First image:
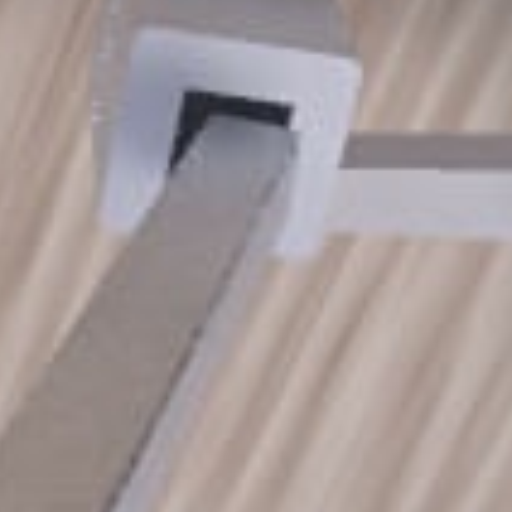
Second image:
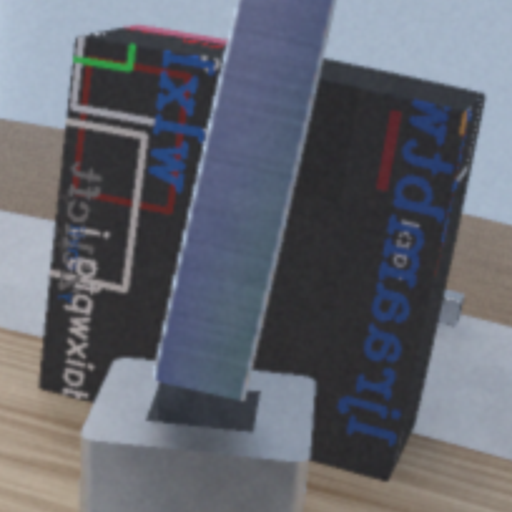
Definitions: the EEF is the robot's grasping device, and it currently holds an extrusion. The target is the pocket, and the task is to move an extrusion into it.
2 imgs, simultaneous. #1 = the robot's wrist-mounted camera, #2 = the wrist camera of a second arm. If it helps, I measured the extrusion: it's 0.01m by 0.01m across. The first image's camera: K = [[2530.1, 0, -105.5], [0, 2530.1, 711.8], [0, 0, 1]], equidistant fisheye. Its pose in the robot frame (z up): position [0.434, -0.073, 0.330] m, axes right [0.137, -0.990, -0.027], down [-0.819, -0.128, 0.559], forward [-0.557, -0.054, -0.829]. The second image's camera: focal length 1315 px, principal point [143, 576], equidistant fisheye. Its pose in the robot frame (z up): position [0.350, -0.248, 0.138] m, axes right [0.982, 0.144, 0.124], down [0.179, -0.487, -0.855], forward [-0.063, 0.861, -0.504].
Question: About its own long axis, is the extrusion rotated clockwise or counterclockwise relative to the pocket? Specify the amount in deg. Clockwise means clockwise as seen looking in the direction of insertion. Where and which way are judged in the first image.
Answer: counterclockwise, 3.1°

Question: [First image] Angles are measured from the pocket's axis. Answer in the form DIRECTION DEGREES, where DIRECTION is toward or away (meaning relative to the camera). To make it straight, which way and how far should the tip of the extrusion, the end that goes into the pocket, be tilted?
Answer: toward 13.3

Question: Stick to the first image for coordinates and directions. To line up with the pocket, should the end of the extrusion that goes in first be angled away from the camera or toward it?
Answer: toward

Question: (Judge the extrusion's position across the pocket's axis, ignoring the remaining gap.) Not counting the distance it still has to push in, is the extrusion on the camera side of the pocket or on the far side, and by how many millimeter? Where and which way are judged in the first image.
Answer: On the far side, 1 mm.

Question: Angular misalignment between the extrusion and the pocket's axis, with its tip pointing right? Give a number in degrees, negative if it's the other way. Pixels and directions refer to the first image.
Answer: 11.5

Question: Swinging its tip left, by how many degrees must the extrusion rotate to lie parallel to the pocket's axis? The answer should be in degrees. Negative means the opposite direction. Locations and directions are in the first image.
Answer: 11.5

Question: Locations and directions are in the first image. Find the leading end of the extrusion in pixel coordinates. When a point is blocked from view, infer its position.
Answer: [248, 167]

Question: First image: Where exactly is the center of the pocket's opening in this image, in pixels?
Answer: [228, 145]

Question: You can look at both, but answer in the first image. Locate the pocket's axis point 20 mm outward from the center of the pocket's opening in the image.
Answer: [247, 234]

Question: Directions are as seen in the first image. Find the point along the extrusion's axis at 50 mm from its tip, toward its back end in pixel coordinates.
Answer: [163, 320]

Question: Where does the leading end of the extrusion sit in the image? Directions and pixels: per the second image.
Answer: [198, 384]

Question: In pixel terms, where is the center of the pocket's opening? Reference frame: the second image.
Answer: [204, 405]

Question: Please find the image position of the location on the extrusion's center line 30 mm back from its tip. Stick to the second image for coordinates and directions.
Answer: [260, 113]

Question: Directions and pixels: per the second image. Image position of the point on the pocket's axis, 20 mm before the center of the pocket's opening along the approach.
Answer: [217, 230]

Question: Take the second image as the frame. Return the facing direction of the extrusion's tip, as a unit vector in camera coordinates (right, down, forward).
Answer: [-0.21, 0.94, 0.27]

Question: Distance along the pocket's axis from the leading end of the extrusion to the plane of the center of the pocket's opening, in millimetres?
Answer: 3 mm

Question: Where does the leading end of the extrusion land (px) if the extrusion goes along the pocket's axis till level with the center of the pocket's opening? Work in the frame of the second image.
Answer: [197, 411]

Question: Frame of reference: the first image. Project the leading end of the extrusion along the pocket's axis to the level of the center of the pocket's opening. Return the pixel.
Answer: [245, 154]

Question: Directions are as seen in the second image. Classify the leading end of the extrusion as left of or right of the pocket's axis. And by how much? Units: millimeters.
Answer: left, 1 mm

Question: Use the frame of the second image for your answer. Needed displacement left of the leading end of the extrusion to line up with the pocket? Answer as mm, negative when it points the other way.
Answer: -1
